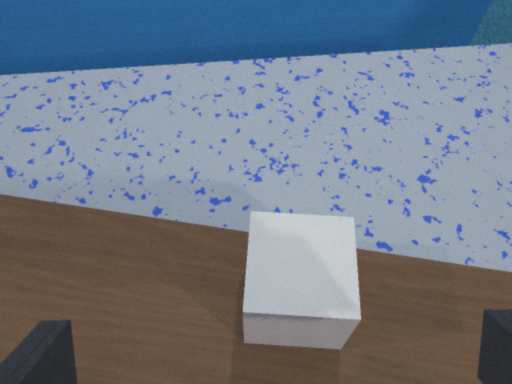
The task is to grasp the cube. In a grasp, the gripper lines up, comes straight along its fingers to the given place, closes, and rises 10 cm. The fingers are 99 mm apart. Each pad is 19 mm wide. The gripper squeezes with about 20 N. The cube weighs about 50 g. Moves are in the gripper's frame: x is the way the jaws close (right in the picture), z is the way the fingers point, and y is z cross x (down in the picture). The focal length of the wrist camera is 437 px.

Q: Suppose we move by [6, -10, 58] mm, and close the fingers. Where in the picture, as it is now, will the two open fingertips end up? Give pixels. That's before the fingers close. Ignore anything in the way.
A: [148, 239] and [415, 233]

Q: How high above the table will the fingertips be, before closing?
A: 34 mm

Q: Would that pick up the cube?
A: Yes

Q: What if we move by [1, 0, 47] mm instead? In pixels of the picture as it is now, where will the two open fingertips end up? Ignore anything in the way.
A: [128, 277] and [410, 271]

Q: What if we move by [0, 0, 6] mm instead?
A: [84, 339] and [466, 330]
